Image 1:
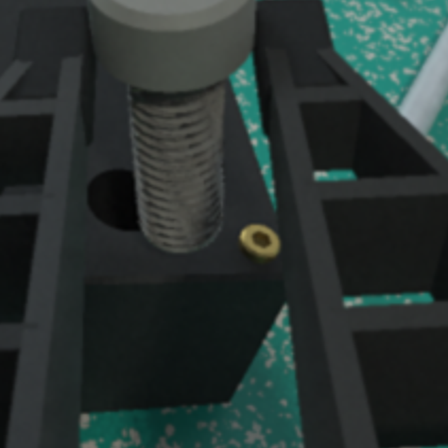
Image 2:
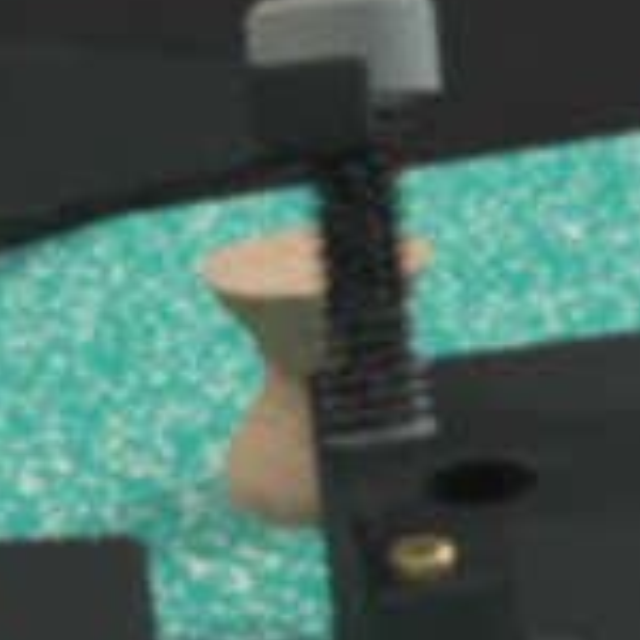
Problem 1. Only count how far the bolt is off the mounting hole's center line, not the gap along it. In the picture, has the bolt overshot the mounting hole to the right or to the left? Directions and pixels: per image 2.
It has overshot to the left.
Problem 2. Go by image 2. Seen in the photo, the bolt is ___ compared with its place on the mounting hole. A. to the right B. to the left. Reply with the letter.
B
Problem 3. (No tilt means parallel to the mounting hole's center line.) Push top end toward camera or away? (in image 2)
toward
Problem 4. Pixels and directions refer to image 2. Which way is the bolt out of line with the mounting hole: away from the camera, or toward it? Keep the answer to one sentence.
It is out of line toward the camera.
